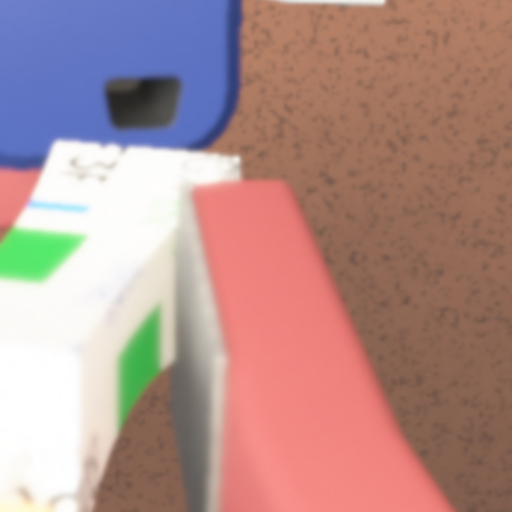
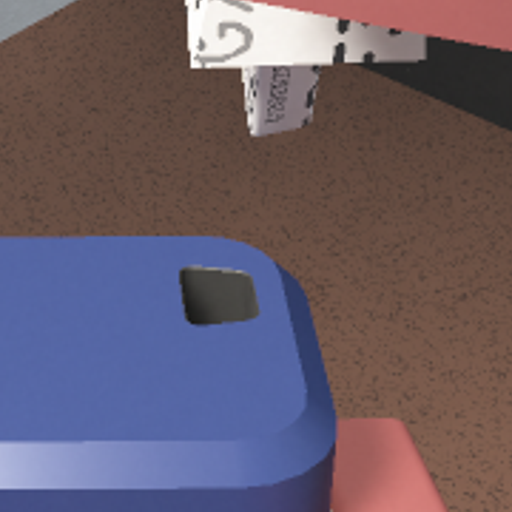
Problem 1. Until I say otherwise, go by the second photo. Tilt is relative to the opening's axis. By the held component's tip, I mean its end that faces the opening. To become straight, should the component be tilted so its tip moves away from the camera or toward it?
It should be tilted so its tip moves toward the camera.
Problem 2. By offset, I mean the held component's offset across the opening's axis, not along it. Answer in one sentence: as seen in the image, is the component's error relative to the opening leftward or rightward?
Its error is rightward.
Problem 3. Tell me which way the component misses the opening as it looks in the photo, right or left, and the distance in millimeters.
Right, 3 millimeters
